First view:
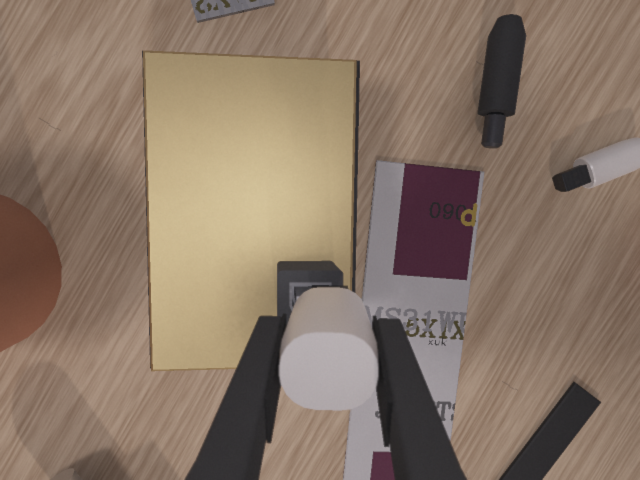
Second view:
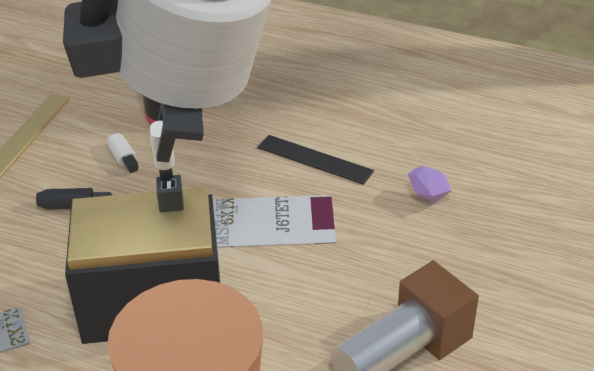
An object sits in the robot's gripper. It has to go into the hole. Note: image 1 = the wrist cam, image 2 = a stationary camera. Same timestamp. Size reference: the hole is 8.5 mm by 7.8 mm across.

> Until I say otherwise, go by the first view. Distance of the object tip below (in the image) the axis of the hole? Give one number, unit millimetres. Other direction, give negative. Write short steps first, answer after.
Tip at x=329, y=301, hole at x=310, y=301
Gap along the axis ≈ 3.1 mm
Pushed straight in, it lands at x=327, y=298
Its miss has a component of 3.2 px toward the top of the picture
Scale that way ≈ 4.26 px/mm
Offset = 3.2 / 4.26 = 0.8 mm
=> -0.8
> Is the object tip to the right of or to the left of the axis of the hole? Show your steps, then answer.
Tip at x=329, y=301, hole at x=310, y=301
Gap along the axis ≈ 3.1 mm
Pushed straight in, it lands at x=327, y=298
Its miss has a component of 17.3 px to the right
Scale that way ≈ 4.32 px/mm
Offset = 17.3 / 4.32 = 4.0 mm
=> Right
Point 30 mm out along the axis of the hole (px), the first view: x=326, y=347
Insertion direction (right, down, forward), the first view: [-0.10, -0.09, 0.99]
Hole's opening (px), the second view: x=168, y=183
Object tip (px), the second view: x=166, y=175
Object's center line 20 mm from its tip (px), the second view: x=163, y=152
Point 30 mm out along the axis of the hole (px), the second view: x=163, y=143
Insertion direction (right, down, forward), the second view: [0.02, 0.76, 0.65]
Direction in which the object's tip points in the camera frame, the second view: [0.00, 0.67, 0.75]
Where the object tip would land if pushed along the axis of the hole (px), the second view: x=167, y=179
